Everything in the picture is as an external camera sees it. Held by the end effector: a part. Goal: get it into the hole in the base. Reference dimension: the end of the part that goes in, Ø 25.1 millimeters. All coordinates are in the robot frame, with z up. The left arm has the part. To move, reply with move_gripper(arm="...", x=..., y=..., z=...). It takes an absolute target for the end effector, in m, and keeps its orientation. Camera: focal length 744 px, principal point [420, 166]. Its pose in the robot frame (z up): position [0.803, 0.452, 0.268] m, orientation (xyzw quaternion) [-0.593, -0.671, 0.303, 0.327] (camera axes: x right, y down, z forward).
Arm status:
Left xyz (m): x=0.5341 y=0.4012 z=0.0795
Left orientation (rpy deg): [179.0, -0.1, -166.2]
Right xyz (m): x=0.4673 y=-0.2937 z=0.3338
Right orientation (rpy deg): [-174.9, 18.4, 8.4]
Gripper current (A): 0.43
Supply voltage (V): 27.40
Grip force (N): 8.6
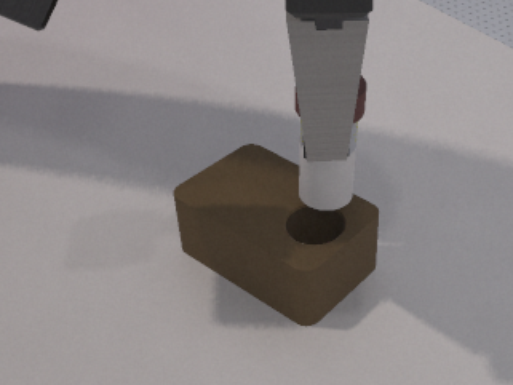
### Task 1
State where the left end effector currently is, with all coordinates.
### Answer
x=0.5341 y=0.4012 z=0.0795
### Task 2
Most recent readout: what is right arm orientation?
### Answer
[-174.9, 18.4, 8.4]
